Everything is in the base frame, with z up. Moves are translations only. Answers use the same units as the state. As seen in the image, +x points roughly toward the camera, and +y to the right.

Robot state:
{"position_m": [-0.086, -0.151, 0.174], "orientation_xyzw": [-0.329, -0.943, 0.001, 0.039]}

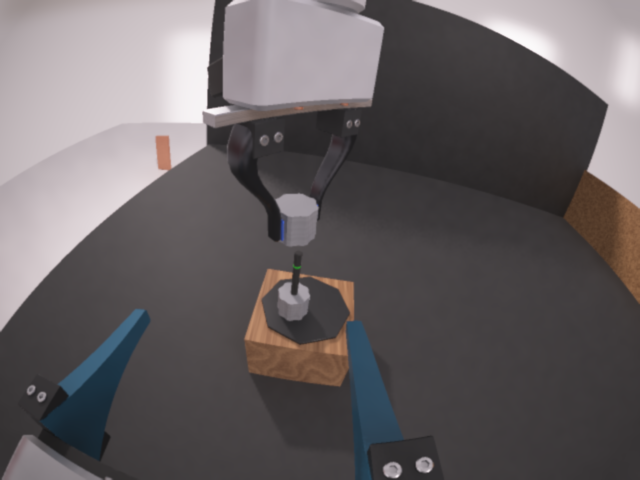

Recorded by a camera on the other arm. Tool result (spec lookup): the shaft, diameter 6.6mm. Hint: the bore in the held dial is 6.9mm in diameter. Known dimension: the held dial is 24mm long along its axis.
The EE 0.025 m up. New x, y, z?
[-0.086, -0.151, 0.199]
